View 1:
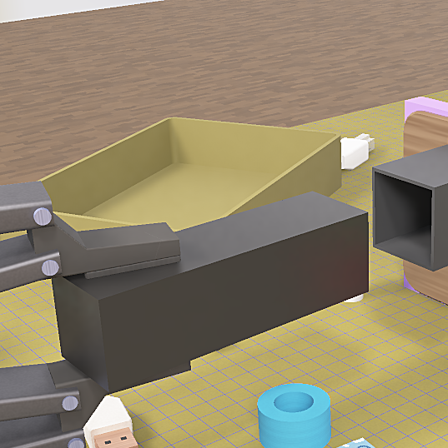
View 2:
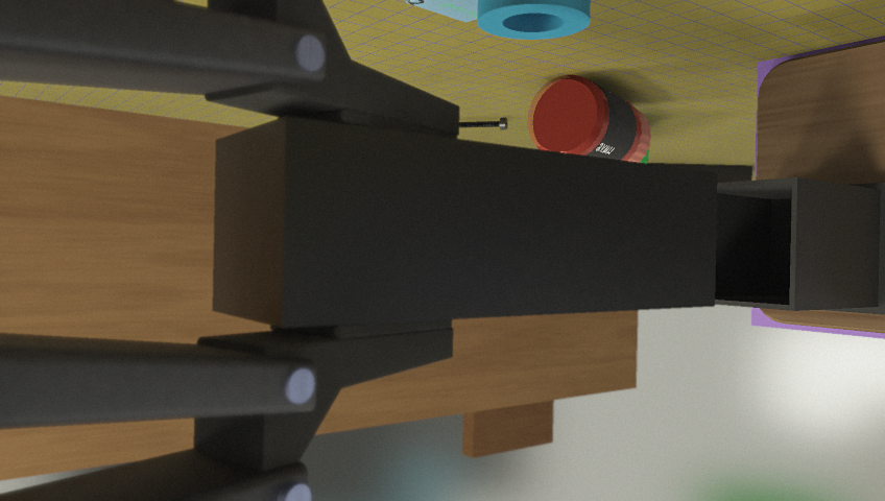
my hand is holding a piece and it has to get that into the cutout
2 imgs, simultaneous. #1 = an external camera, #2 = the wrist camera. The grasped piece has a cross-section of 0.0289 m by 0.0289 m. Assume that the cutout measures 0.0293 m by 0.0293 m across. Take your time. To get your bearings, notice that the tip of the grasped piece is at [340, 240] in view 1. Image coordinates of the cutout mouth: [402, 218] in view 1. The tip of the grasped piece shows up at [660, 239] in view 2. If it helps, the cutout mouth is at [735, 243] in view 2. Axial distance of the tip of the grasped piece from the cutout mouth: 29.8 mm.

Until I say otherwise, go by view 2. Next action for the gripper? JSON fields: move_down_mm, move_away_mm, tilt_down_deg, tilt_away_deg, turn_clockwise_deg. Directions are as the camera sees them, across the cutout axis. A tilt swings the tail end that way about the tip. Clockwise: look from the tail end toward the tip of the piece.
{"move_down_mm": 0.1, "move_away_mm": 0.0, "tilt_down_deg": 0, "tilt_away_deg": 0, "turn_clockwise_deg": 0}
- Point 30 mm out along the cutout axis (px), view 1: [339, 240]
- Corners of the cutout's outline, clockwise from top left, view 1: [374, 171], [432, 190], [430, 267], [375, 244]
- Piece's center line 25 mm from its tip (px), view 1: [283, 260]
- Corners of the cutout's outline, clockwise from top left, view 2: [687, 189], [792, 182], [789, 305], [685, 297]
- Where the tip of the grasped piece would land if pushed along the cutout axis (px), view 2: [735, 243]
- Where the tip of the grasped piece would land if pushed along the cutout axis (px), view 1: [402, 219]
